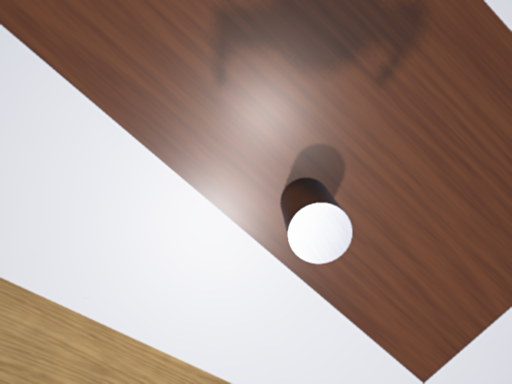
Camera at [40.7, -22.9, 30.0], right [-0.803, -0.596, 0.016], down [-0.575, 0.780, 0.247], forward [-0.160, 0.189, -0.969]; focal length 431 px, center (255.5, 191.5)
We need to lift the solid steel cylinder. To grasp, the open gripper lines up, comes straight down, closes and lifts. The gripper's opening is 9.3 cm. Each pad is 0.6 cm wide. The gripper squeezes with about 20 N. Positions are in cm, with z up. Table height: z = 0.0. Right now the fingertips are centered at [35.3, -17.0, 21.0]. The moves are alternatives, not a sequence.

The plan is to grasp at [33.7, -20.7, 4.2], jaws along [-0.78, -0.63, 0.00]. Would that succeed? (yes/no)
no

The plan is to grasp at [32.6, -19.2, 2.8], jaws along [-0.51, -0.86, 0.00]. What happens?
It's held firmly, and lifts cleanly.

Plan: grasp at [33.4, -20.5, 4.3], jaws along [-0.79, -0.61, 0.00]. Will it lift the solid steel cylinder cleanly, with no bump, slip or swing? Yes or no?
No

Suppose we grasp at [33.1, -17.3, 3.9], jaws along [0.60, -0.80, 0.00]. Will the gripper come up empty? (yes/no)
yes

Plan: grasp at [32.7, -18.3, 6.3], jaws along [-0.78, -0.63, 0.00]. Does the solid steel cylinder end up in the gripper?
Yes.

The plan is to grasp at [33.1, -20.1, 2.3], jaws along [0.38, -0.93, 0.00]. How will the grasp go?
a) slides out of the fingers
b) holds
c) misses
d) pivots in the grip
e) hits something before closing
b

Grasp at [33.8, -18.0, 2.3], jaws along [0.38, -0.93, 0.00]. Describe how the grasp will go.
It slips out as the fingers close.
